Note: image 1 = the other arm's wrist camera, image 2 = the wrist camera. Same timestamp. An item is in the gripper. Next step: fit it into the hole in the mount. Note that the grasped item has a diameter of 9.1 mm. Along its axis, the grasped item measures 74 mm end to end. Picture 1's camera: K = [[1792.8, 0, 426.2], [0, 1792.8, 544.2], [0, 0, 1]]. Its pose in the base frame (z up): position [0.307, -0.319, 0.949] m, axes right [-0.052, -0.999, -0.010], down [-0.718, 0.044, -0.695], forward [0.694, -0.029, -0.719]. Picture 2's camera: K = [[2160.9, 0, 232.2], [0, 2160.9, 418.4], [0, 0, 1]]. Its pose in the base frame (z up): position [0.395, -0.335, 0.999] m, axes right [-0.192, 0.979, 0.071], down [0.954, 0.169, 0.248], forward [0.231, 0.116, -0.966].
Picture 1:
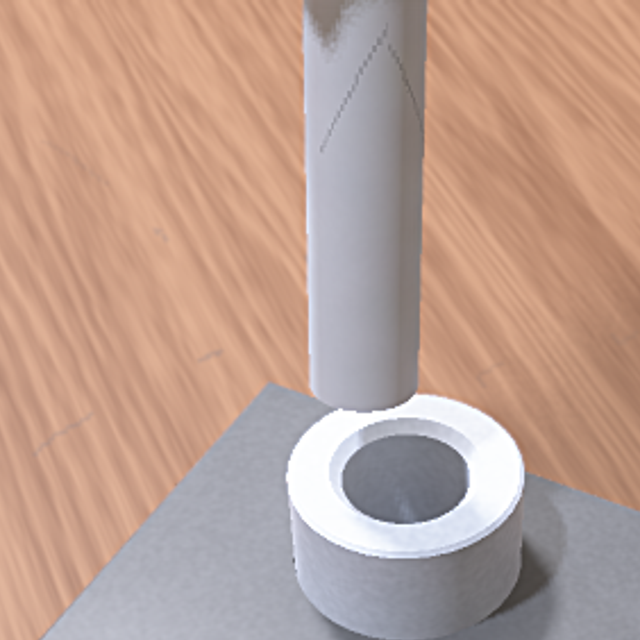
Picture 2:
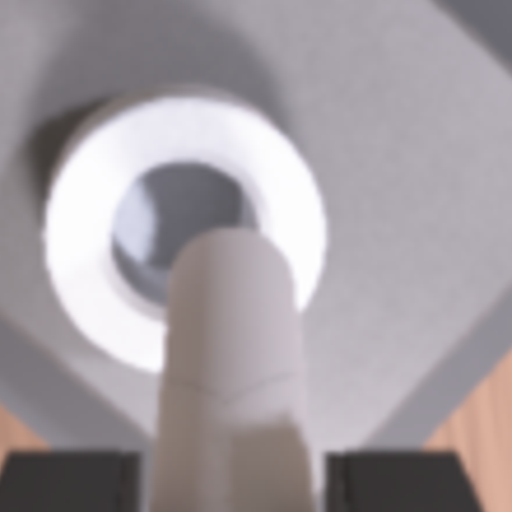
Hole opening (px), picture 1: (405, 469)
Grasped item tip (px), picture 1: (364, 383)
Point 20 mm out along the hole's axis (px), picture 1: (401, 286)
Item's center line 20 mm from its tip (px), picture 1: (364, 162)
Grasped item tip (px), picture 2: (232, 288)
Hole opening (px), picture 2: (185, 238)
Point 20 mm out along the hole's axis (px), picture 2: (200, 289)
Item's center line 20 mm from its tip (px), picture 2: (232, 396)
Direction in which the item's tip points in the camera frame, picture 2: [0.00, -0.39, 0.92]
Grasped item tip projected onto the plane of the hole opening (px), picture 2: (224, 266)
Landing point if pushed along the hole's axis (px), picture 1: (367, 458)

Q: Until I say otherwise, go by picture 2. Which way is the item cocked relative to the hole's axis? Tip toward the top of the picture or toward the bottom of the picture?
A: Up

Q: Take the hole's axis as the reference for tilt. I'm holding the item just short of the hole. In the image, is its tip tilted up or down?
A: Up

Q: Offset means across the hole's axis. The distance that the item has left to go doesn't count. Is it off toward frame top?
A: No

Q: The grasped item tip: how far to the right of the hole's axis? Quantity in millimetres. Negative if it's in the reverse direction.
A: +2.9

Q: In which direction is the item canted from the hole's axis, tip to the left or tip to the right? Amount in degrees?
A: 4° right

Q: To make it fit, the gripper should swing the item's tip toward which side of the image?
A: Left

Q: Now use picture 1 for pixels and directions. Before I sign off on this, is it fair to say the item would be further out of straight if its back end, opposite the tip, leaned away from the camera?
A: Yes

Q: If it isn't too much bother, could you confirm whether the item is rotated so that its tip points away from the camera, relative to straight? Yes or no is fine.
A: No

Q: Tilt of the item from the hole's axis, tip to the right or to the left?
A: Left

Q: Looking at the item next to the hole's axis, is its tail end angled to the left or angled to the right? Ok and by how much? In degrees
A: 2° right

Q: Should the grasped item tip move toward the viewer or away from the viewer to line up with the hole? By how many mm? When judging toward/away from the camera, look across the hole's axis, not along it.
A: 1.5 mm toward

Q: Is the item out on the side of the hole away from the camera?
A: Yes
